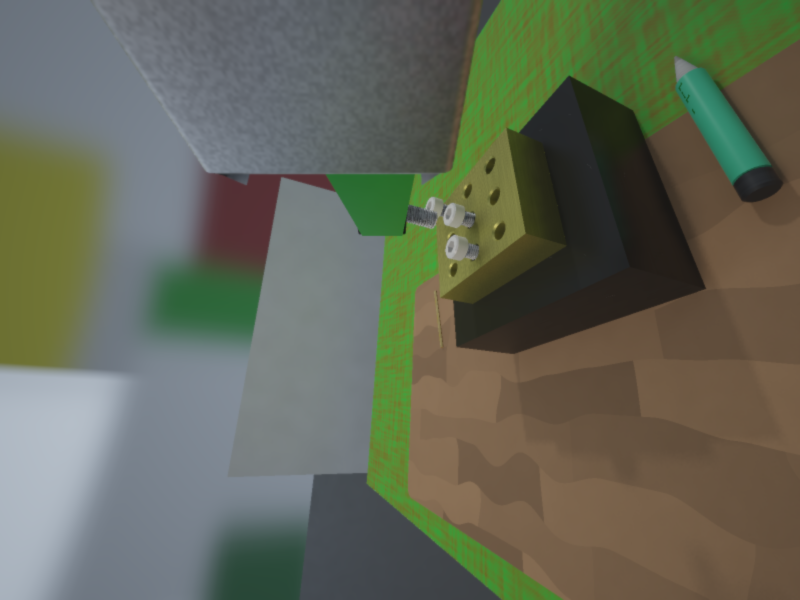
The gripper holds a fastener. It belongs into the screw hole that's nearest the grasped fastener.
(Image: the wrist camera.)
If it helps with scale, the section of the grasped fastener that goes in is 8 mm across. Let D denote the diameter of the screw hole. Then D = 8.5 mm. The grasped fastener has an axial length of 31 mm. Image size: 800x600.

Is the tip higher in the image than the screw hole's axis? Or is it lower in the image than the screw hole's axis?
Lower
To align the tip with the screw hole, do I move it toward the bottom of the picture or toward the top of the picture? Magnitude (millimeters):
Up, 3 mm
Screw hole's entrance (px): (498, 230)
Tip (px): (434, 220)
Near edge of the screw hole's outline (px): (503, 232)
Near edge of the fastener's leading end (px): (437, 221)
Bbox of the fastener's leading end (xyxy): [430, 211, 438, 228]
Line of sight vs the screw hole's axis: 55.6°
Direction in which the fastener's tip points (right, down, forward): [0.93, 0.16, 0.32]
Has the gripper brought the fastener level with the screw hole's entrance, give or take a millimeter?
No
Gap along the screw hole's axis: 35 mm
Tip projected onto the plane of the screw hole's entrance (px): (496, 237)
